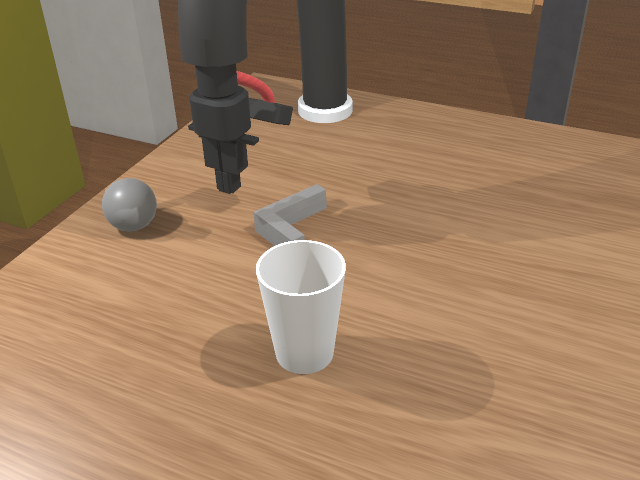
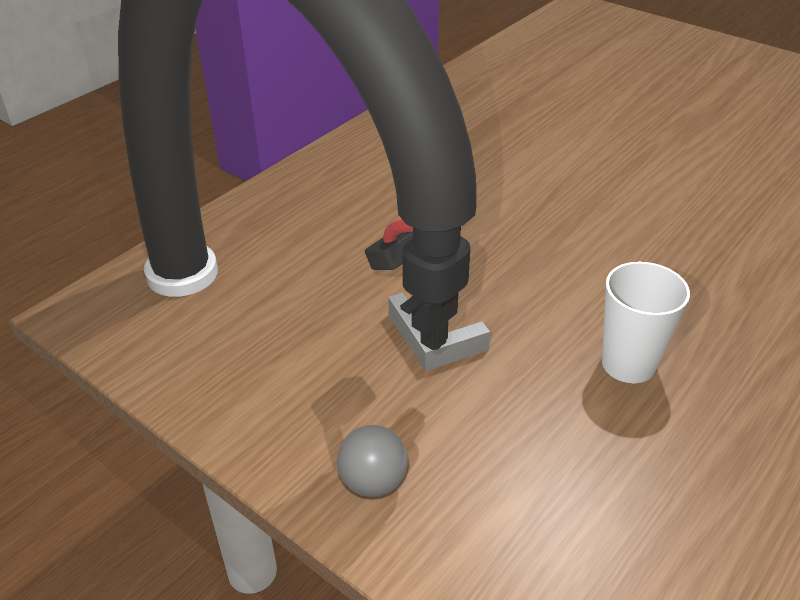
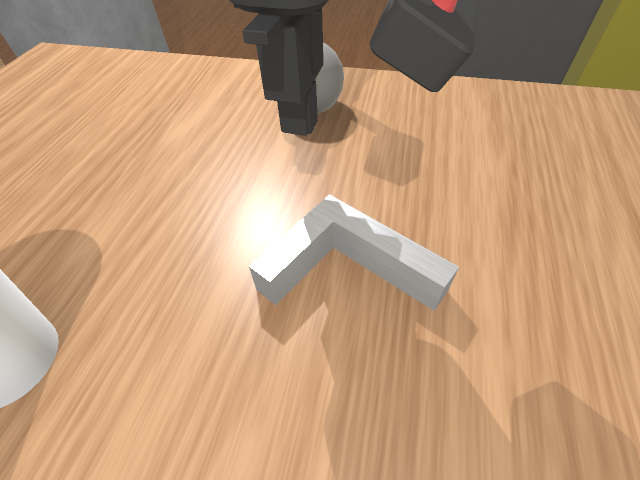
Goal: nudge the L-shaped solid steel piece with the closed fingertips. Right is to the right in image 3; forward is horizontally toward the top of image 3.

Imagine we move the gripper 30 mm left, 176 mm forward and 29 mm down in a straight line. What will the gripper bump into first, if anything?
The ball
